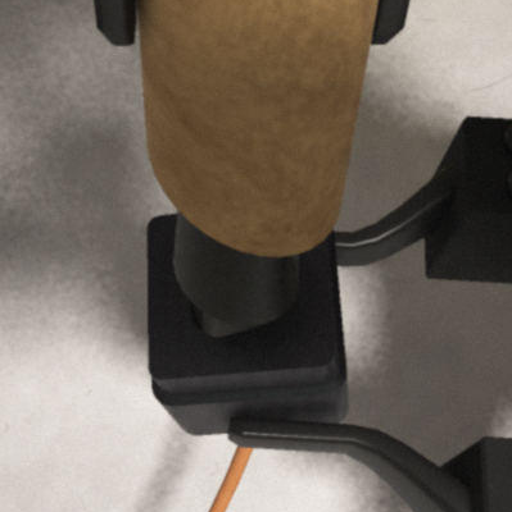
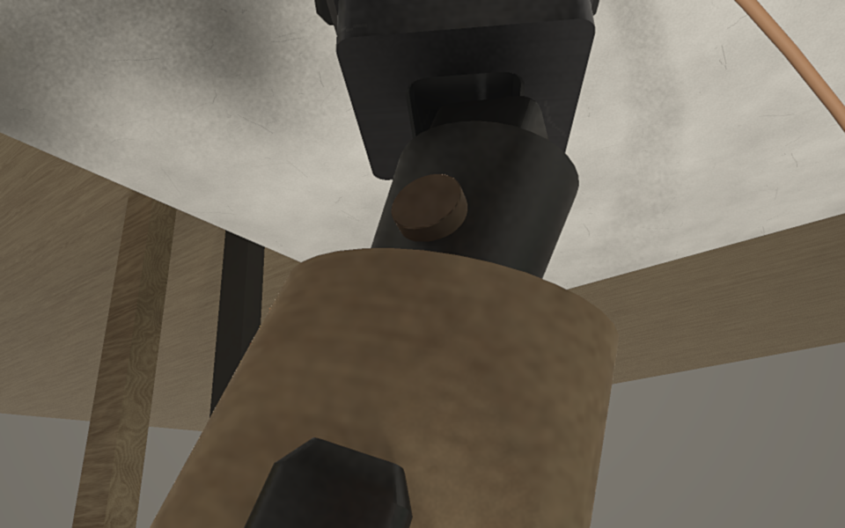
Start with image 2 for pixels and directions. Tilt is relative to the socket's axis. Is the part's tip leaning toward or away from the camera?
It's leaning away from the camera.
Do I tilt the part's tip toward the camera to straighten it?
Yes.
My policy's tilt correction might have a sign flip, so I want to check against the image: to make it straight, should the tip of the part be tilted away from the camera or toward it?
The tip should be tilted toward the camera.
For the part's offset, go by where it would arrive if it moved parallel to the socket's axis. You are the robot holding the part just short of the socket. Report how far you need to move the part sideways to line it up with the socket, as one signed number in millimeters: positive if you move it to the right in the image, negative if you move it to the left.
-3 mm
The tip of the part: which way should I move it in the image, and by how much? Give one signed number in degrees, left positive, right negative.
18°
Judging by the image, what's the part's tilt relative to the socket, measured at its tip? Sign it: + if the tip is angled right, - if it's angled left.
18°
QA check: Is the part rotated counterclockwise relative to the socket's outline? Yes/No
Yes
